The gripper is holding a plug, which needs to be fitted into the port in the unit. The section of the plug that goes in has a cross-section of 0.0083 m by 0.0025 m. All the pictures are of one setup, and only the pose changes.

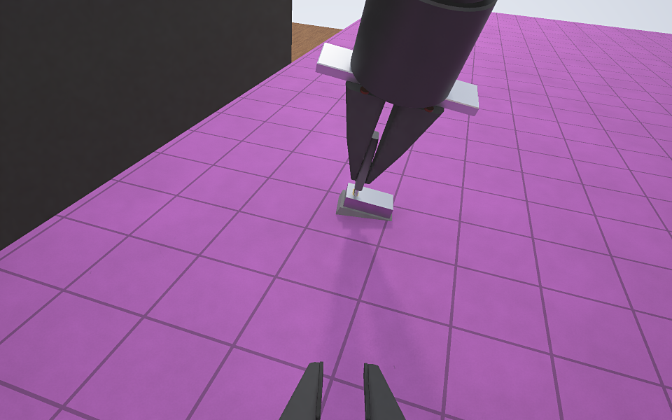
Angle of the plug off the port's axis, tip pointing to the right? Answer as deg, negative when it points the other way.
0

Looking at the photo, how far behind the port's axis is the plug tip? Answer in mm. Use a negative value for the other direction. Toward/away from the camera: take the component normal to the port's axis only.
-1.8

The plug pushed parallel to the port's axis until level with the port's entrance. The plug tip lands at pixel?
(355, 193)

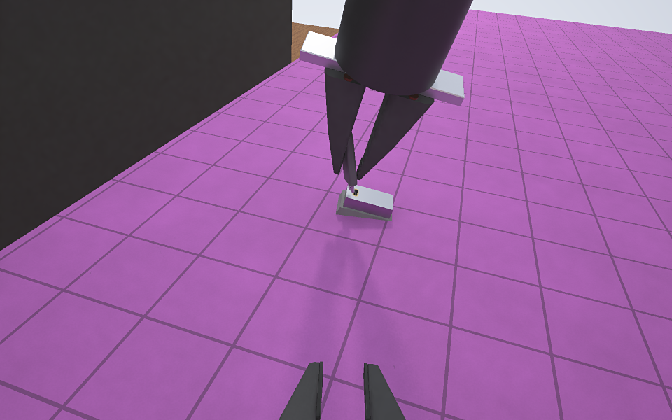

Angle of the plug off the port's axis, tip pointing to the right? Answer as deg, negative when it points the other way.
20

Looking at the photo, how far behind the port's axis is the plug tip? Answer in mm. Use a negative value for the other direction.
-4.9

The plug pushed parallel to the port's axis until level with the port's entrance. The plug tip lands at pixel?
(350, 194)

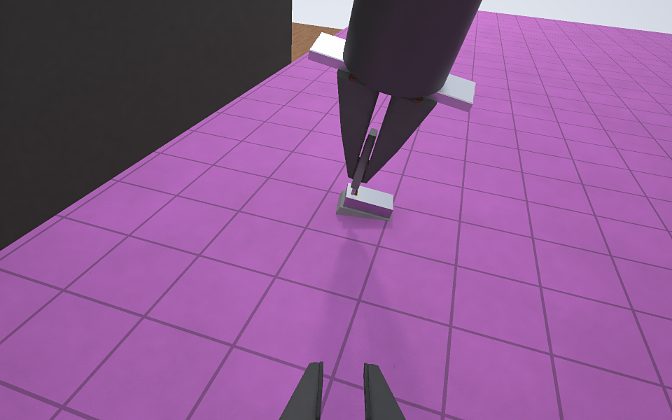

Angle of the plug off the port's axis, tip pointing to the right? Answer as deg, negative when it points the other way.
0

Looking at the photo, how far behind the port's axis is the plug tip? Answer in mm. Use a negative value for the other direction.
-6.8

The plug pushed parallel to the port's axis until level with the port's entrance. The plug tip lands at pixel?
(351, 196)

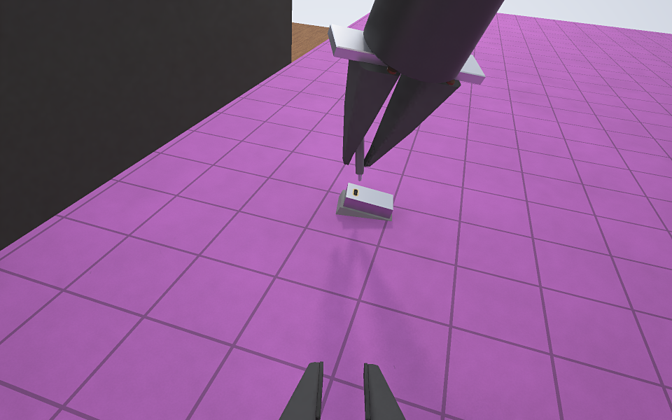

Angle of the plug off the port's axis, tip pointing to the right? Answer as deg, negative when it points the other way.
17

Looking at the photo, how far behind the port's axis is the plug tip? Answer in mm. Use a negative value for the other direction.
1.5

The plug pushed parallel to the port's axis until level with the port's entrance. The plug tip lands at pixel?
(355, 191)

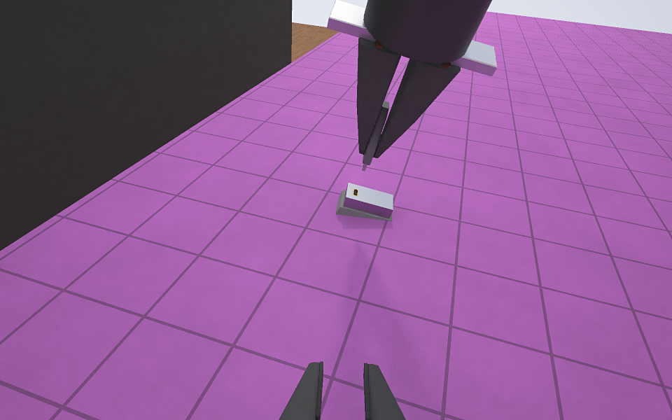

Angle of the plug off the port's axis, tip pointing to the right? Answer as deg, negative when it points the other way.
0

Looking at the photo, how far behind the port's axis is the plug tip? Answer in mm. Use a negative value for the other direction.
0.0

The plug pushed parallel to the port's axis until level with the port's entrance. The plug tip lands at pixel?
(355, 192)

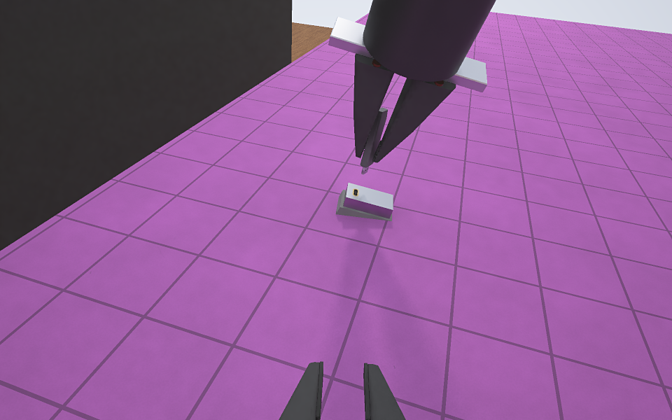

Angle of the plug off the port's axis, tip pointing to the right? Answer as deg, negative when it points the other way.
3

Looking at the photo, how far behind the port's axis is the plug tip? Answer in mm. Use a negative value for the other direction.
11.0

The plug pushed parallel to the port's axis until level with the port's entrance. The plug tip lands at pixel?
(359, 185)

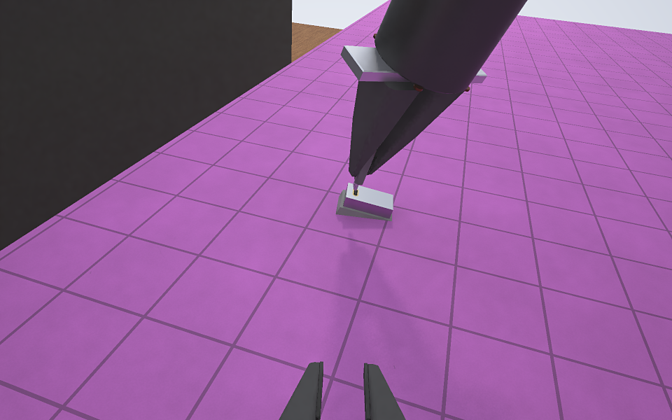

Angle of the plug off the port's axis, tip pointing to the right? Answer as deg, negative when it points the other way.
-2

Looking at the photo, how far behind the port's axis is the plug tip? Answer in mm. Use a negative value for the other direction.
-6.7

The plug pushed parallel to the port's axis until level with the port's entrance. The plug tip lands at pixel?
(351, 196)

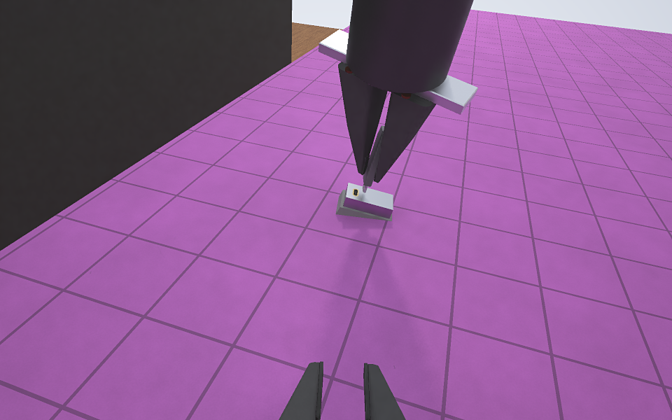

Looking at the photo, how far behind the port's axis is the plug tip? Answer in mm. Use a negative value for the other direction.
1.4

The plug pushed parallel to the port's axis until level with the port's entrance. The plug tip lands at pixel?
(362, 193)
